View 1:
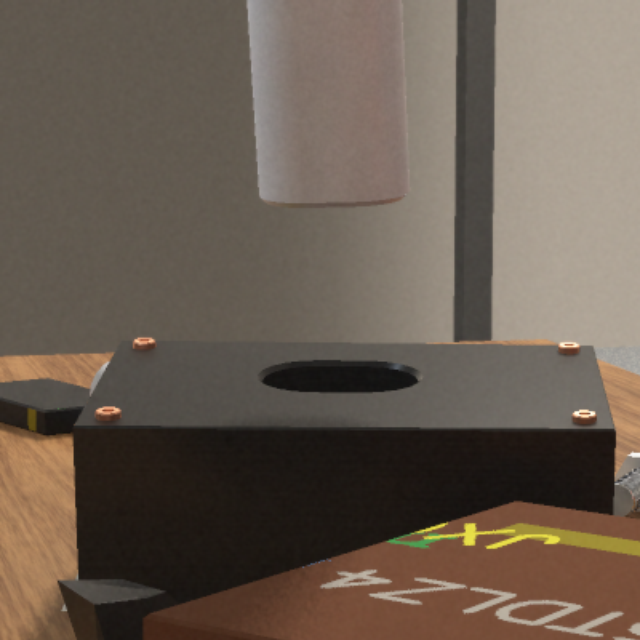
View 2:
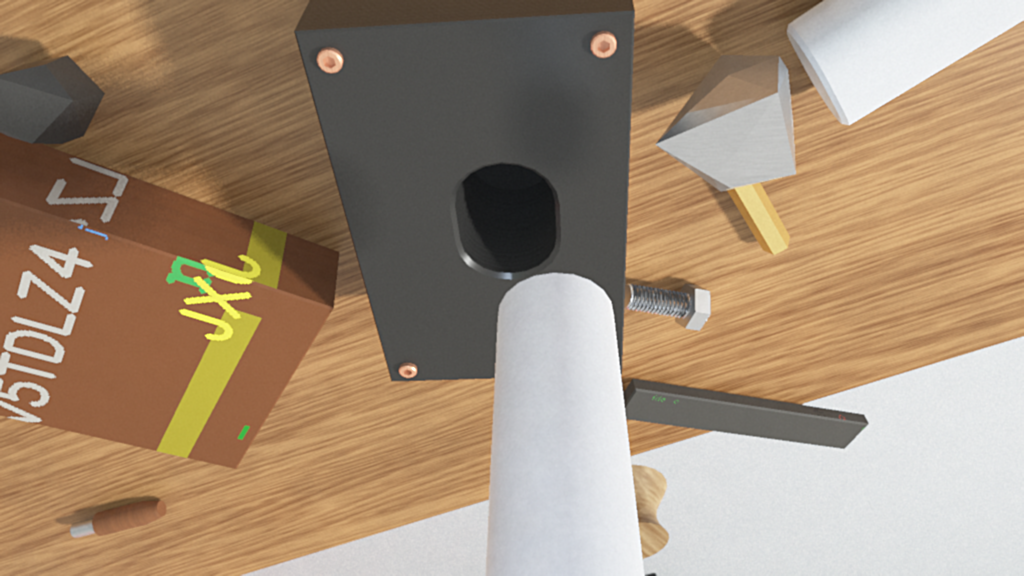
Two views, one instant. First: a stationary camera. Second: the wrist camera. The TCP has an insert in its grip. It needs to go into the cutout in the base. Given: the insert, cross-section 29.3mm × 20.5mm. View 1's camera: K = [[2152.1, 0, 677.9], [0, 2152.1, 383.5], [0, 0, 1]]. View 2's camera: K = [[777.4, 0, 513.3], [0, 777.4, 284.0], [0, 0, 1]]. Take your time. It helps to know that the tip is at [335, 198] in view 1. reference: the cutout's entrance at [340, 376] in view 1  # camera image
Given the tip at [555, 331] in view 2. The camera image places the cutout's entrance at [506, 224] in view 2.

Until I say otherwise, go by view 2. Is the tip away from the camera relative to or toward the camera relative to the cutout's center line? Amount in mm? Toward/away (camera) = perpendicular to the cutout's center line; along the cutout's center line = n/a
Toward, 2.0 mm
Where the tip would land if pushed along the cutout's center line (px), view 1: [335, 362]
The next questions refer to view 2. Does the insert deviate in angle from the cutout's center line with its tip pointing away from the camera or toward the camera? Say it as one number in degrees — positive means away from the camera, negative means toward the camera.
3
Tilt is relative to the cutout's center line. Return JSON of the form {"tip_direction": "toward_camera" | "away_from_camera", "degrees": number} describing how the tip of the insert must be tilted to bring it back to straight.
{"tip_direction": "toward_camera", "degrees": 3}
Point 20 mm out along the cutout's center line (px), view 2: [503, 288]
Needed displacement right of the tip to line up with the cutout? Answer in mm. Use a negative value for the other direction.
-10.0
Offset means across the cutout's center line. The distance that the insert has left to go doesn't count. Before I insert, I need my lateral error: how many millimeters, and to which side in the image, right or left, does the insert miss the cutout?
10.0 mm, right
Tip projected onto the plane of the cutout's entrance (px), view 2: [552, 217]
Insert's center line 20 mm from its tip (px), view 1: [329, 97]
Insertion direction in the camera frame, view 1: [-0.04, 0.96, 0.27]
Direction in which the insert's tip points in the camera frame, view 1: [0.01, 0.96, 0.27]
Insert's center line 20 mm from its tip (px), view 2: [558, 416]
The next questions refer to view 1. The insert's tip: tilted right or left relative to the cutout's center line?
Right
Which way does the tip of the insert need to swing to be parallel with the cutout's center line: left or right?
Left
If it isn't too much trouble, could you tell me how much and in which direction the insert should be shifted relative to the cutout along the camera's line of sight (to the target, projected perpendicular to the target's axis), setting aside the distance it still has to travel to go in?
10.1 mm toward the camera
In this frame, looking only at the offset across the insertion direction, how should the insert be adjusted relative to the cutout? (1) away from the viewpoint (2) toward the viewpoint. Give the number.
2
